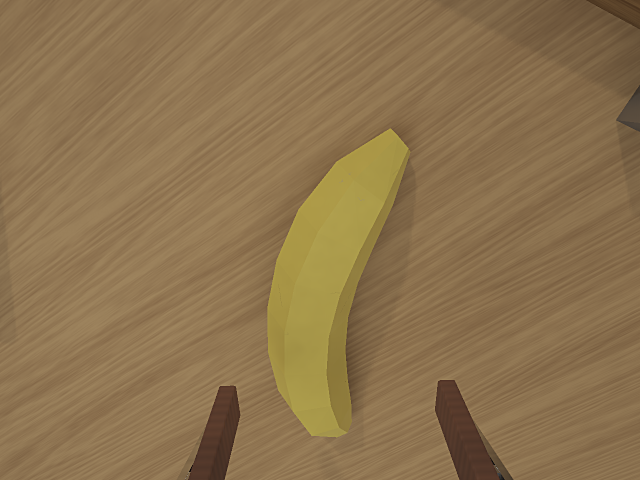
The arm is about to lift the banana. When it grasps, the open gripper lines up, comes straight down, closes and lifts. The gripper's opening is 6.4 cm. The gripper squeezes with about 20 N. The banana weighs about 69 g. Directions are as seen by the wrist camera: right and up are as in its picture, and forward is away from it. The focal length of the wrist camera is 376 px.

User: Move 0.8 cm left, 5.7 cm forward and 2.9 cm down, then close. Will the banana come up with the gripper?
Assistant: Yes
